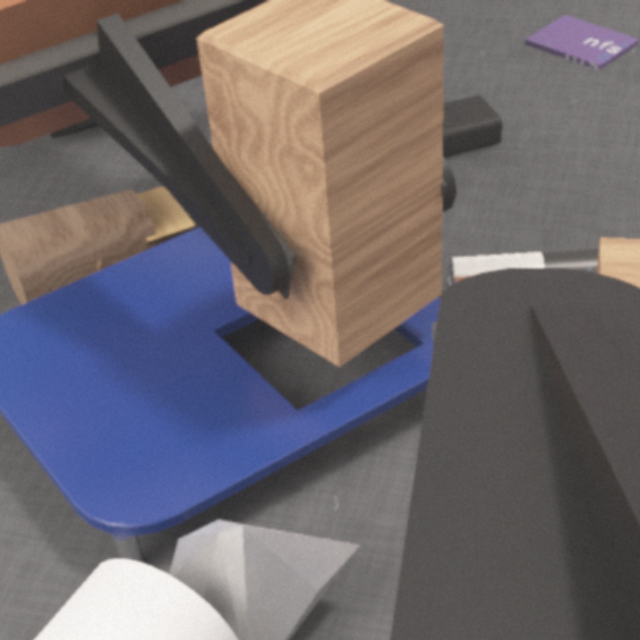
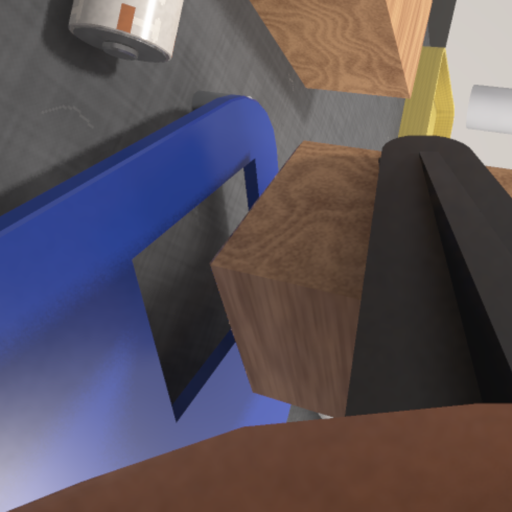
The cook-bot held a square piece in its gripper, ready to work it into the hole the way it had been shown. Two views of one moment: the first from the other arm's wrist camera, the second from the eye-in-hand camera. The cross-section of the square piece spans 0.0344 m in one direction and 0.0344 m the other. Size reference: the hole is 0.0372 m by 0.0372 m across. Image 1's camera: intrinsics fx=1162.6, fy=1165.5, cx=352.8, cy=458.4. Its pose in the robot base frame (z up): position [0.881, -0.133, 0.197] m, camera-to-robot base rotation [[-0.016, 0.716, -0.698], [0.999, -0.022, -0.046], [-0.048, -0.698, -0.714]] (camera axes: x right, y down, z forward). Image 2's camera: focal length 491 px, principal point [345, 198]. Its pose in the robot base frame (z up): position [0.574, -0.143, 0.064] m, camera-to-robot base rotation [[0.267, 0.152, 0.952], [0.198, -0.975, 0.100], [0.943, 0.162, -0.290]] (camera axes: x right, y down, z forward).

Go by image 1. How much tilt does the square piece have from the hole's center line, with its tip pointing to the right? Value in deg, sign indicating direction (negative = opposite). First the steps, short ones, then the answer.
Tip at [339, 303]
50 mm back along its center line: [325, 111]
If it were straight, that would be at [325, 111]
The difference has a component of 0.0 px to the right
At about 4.82 px/mm, that's 0.0 / 4.82 = 0.0 mm
Its tail end leans asin(0.0 / 50) = 0° that way
So: 0

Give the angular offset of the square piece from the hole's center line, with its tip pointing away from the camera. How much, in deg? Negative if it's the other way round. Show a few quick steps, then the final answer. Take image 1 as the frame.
If it were straight, the square piece would be seen about 52° from end-on
It's seen about 52° from end-on
Its tail end leans 52 - 52 = 0°
So: 0

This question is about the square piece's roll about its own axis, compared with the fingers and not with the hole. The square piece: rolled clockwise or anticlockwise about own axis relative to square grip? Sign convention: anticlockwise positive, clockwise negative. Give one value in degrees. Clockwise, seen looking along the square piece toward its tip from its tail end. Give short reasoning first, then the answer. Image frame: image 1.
Across its tip, its midline runs from [290, 336] to [385, 272]
Square in the fingers, that would run from [283, 330] to [392, 277]
So it's rolled about 10° anticlockwise
So: 10

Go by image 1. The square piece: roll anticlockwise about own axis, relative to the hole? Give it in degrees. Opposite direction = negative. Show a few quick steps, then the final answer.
Across its tip, its midline runs from [290, 336] to [385, 272]
Matched to the hole, that would run from [283, 330] to [392, 277]
So it's rolled about 10° anticlockwise
So: 10

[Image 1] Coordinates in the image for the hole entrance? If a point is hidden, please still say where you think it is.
[317, 337]

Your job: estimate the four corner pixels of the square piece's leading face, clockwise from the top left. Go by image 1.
[244, 307], [338, 247], [434, 298], [339, 366]

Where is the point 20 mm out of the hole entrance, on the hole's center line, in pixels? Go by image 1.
[311, 270]

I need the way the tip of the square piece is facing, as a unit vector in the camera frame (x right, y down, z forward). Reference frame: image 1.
[0.05, 0.70, 0.71]

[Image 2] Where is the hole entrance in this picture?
[218, 282]

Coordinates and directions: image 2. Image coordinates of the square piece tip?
[273, 262]

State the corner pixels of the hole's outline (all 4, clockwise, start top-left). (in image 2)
[131, 259], [255, 157], [269, 295], [176, 423]

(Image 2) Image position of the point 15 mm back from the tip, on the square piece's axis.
[346, 279]

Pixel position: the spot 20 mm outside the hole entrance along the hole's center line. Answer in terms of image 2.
[312, 305]

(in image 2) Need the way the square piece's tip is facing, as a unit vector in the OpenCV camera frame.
[-0.94, -0.16, 0.29]

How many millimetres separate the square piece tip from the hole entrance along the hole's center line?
10.4 mm

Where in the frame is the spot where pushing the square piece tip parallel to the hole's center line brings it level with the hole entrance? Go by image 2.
[225, 252]

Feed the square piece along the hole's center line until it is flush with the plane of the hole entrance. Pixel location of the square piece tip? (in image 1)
[341, 337]
